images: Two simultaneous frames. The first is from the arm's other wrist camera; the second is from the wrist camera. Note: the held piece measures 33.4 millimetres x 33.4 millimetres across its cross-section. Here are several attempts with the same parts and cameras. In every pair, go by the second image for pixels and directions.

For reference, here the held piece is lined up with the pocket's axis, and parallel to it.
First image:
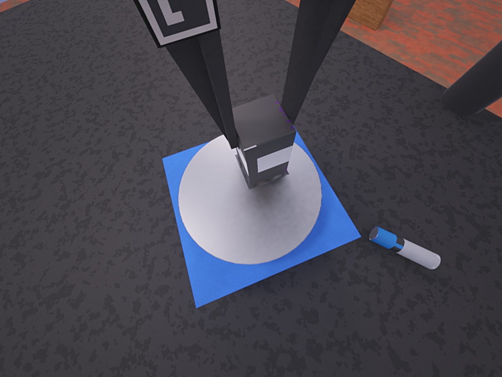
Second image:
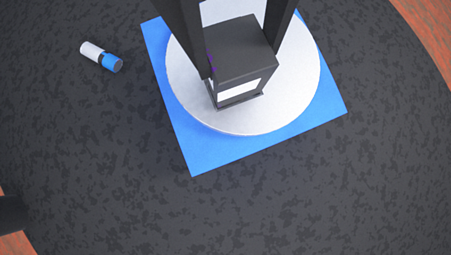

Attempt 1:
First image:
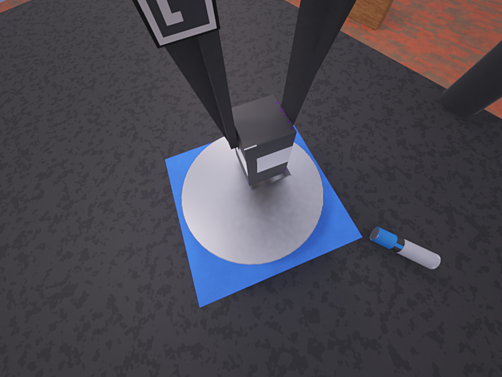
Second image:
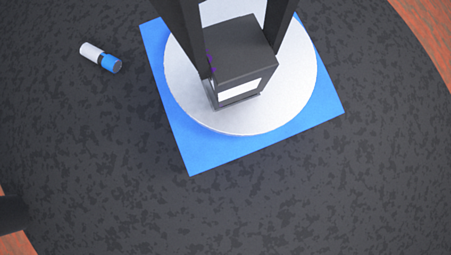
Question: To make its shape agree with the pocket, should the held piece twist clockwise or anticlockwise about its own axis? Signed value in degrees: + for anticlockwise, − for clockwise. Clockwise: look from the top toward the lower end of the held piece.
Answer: 0

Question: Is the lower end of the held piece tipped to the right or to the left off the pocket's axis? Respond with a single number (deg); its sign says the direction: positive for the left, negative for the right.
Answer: -1

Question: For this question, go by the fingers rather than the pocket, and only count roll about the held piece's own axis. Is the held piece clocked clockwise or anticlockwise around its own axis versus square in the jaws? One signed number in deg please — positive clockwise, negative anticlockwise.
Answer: 0
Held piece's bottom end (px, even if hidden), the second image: [232, 78]
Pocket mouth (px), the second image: [228, 80]
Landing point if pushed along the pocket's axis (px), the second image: [232, 80]

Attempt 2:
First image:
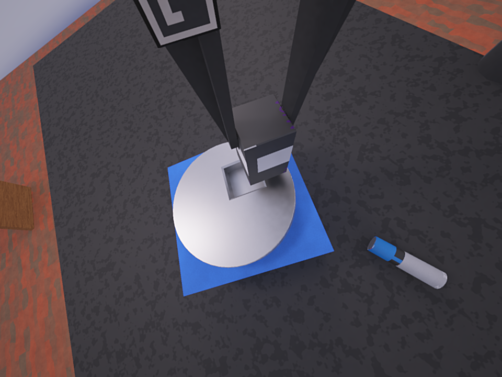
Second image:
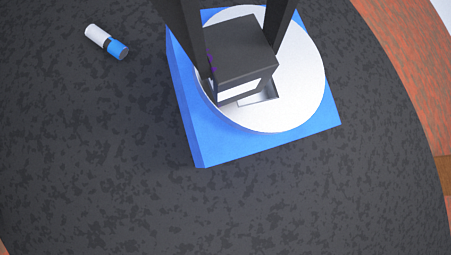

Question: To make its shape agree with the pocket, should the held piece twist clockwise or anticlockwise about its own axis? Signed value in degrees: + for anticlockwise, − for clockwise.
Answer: -5

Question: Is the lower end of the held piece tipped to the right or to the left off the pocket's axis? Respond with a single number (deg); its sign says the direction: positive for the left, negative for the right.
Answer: -11

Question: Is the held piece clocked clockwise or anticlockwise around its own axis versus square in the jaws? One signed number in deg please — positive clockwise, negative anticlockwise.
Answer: 0
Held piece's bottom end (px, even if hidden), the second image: [230, 79]
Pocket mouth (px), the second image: [252, 80]
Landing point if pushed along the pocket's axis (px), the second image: [227, 85]

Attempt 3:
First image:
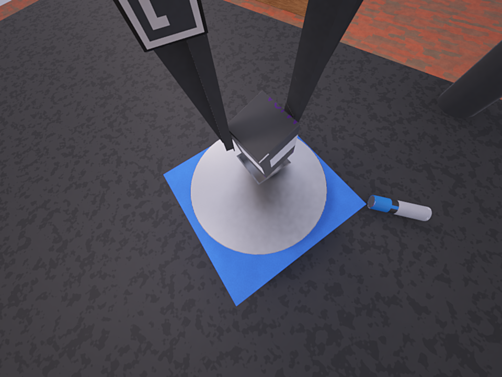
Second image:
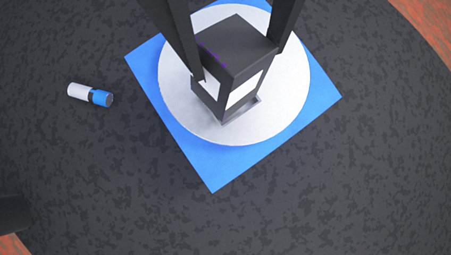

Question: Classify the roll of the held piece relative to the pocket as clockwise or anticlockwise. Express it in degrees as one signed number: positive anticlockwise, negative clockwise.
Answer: 6

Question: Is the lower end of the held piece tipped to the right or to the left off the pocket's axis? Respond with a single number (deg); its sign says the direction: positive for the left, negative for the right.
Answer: 5

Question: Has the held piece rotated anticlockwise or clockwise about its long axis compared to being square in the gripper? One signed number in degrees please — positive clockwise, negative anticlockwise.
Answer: -21
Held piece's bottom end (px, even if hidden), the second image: [223, 92]
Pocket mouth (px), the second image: [227, 94]
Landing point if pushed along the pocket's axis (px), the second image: [223, 95]
